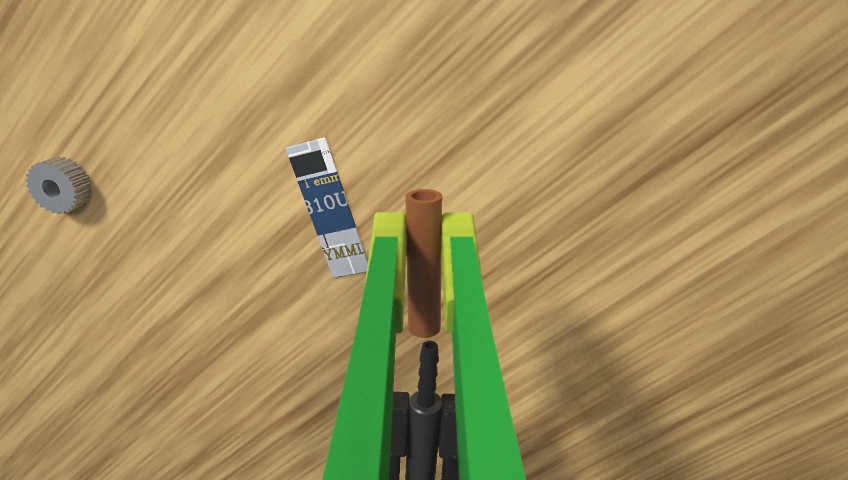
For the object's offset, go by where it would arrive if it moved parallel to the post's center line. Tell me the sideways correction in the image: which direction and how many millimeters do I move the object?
Right, 3 mm
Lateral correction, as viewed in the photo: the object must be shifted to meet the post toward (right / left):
Right
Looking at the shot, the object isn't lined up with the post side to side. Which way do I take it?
Right
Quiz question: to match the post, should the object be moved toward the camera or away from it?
Away from it
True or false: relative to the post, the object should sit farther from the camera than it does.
True
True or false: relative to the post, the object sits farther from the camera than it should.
False
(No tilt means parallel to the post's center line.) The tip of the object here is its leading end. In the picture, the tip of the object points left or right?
right
